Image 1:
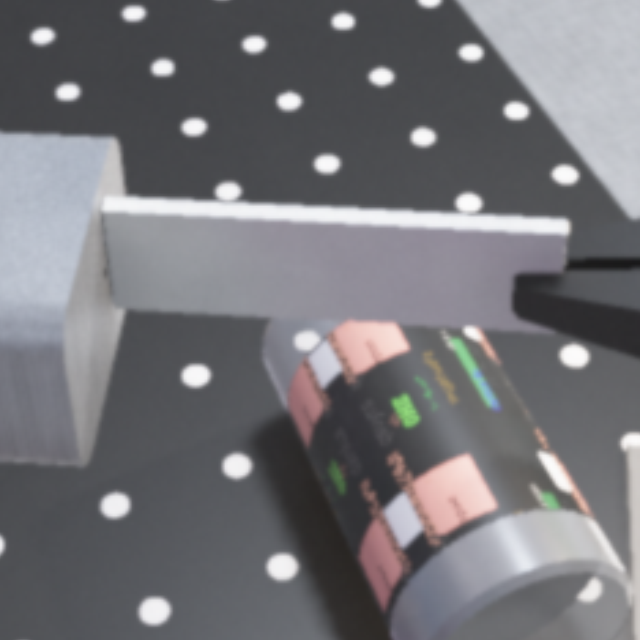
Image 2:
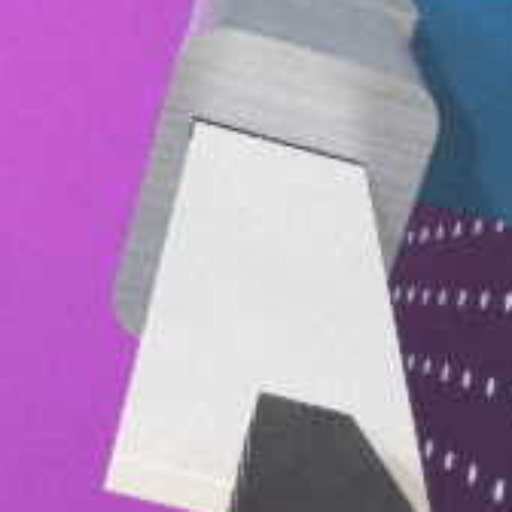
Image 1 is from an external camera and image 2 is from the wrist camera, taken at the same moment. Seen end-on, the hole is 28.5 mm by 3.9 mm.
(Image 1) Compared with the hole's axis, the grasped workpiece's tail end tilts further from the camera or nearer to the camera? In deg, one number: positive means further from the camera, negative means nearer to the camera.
0.0
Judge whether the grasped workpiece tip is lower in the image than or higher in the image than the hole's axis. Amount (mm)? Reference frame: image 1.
0.1 mm lower
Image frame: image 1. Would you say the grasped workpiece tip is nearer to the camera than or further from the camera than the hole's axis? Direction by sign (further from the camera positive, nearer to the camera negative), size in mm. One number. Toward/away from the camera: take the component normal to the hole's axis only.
-0.1
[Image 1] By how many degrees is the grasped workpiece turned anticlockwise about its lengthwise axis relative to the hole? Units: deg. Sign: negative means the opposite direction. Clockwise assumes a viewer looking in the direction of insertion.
0.0
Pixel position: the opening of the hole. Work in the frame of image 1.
[109, 253]
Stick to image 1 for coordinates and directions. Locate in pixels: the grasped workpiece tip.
[109, 254]
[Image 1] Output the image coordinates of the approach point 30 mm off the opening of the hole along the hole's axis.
[256, 261]
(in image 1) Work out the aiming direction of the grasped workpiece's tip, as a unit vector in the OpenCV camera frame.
[-0.99, -0.04, 0.10]
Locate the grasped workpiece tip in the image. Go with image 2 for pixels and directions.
[277, 154]
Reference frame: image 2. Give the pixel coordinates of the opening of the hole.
[278, 153]
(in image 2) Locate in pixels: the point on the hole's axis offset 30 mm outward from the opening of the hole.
[276, 227]
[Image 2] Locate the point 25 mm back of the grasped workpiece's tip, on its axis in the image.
[276, 214]
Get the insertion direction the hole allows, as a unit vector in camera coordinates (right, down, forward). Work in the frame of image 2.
[0.00, -0.27, 0.96]
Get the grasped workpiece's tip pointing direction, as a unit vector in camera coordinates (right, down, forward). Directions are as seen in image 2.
[0.00, -0.27, 0.96]
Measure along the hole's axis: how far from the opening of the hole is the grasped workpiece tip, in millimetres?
0.1 mm
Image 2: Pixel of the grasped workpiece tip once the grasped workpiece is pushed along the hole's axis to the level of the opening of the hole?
[277, 154]
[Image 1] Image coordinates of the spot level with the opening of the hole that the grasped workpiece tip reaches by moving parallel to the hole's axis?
[108, 254]
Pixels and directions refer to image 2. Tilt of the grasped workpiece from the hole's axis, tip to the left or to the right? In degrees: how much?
0.0 degrees
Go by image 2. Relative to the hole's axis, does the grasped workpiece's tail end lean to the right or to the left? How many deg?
0.0 degrees
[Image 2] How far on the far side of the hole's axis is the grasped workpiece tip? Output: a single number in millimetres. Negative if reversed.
0.1
